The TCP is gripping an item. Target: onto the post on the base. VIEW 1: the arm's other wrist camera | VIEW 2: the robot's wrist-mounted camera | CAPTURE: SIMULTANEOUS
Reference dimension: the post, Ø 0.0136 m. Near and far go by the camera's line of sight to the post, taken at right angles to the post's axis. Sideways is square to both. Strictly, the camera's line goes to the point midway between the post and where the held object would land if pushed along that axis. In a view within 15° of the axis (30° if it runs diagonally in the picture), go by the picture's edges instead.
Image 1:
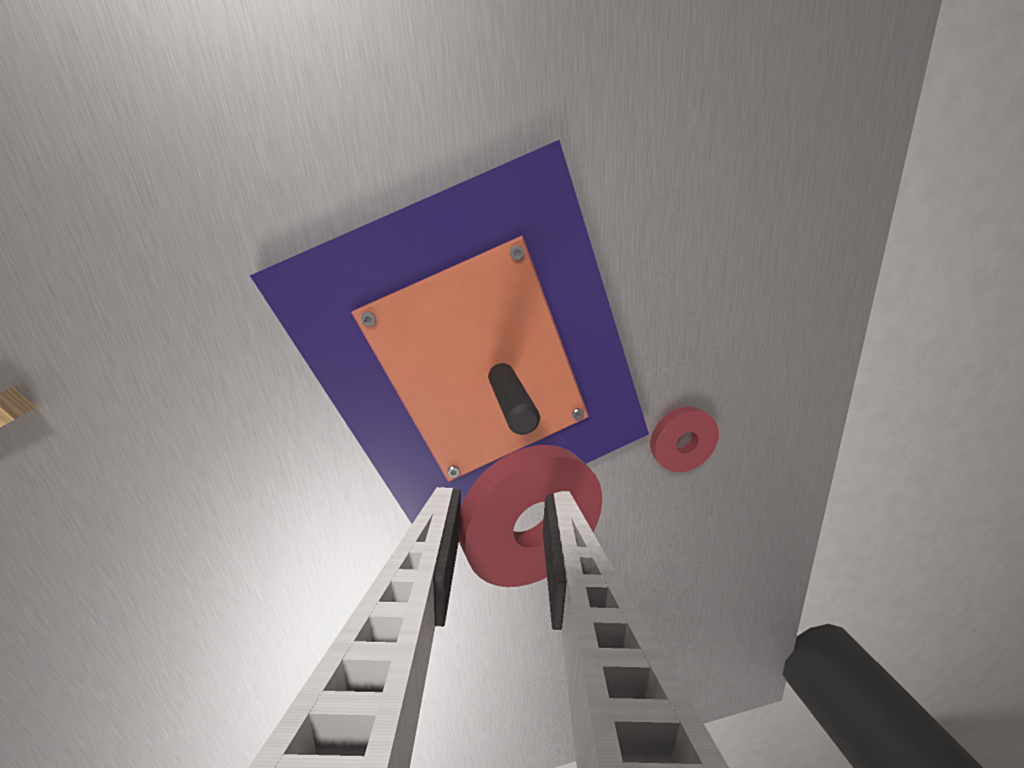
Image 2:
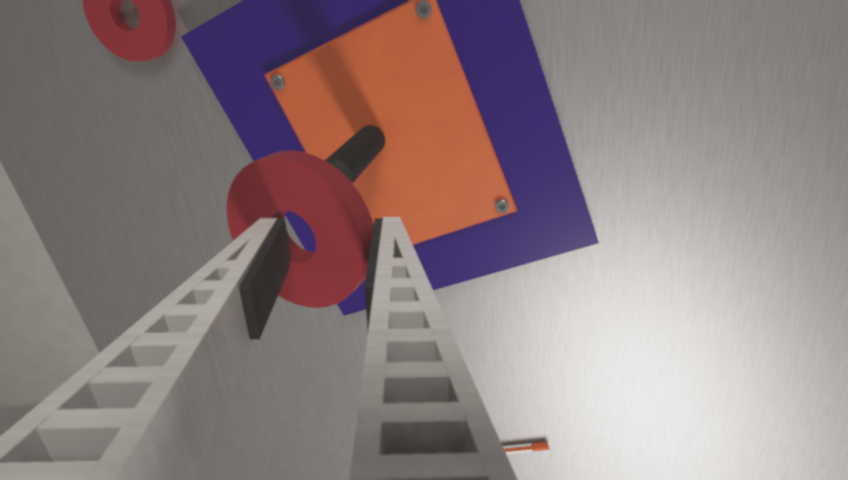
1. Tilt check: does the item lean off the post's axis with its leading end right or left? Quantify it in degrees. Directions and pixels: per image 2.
Right, 13°
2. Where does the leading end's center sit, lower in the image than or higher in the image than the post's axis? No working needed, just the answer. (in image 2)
Higher
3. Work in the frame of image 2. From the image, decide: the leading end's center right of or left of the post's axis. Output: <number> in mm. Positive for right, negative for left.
10.5
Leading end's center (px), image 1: (526, 509)
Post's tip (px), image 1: (525, 421)
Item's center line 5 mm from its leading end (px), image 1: (534, 520)
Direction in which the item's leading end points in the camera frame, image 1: [-0.41, -0.36, 0.84]
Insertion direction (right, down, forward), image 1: [-0.20, -0.36, 0.91]
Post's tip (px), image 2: (332, 178)
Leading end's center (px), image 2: (307, 226)
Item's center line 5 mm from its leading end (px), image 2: (296, 234)
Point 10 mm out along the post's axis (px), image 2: (323, 187)
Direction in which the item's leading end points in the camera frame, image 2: [0.39, -0.41, 0.83]
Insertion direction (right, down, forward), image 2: [0.18, -0.45, 0.88]
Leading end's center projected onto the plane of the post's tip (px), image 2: (359, 169)
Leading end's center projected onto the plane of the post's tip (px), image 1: (498, 432)
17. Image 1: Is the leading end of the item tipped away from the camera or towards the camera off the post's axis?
Towards
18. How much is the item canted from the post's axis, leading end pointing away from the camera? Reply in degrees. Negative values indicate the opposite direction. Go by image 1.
-6
